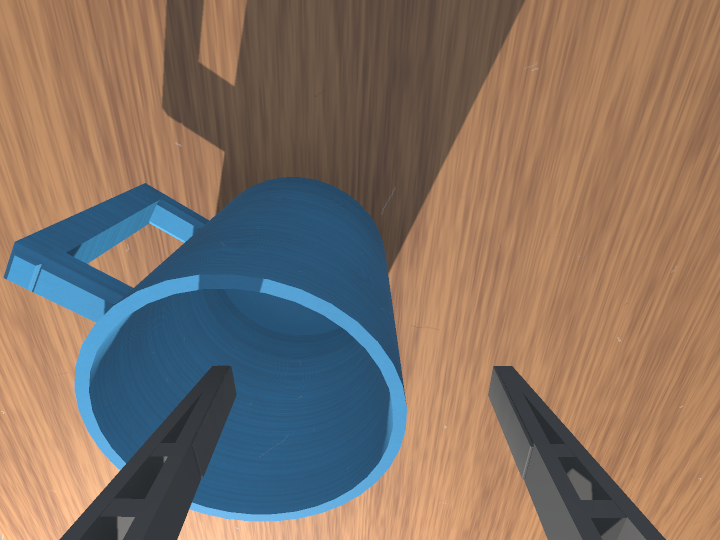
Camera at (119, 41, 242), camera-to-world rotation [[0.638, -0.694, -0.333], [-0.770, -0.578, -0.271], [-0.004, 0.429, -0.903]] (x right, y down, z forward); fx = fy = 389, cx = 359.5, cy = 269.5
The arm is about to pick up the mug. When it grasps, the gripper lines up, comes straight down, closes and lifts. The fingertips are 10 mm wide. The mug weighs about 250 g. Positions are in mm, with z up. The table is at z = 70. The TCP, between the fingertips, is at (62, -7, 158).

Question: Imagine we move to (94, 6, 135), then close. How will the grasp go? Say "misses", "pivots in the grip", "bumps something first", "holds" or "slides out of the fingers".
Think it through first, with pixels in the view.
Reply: Open fingertips: (276, 239) and (516, 239)
Their height above the table: 65 mm
Way in: a finger hits the mug at (241, 276).
Answer: bumps something first
